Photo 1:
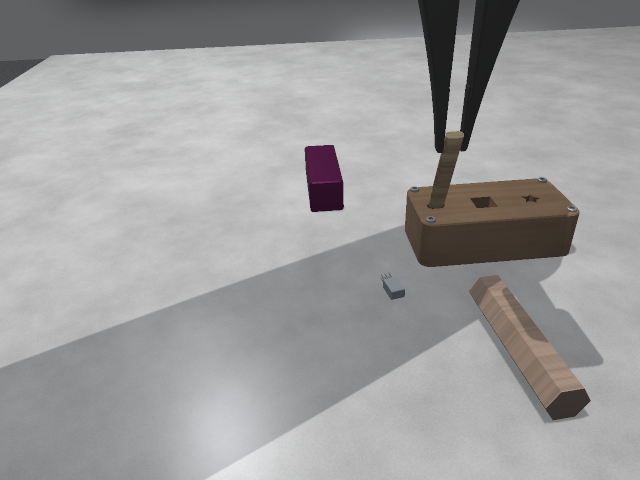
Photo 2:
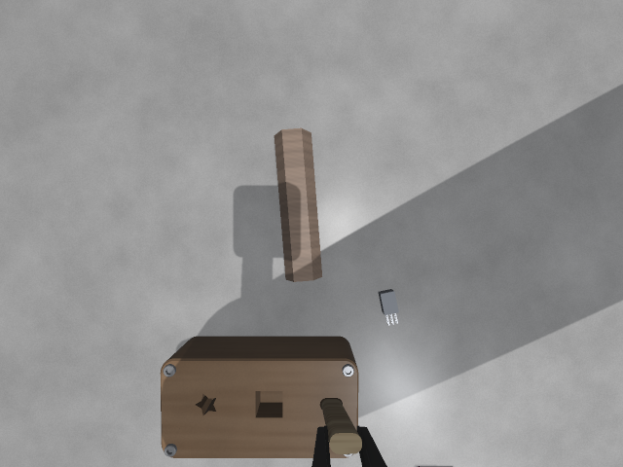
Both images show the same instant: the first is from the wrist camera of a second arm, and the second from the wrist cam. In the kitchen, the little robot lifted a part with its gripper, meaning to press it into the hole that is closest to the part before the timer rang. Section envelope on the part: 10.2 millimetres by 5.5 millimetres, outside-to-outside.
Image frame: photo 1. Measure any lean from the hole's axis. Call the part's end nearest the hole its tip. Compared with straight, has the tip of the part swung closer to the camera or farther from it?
farther
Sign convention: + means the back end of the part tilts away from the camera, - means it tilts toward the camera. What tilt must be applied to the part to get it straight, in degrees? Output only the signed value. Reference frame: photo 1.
+21
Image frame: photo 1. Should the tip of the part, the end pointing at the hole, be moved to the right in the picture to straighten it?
Yes
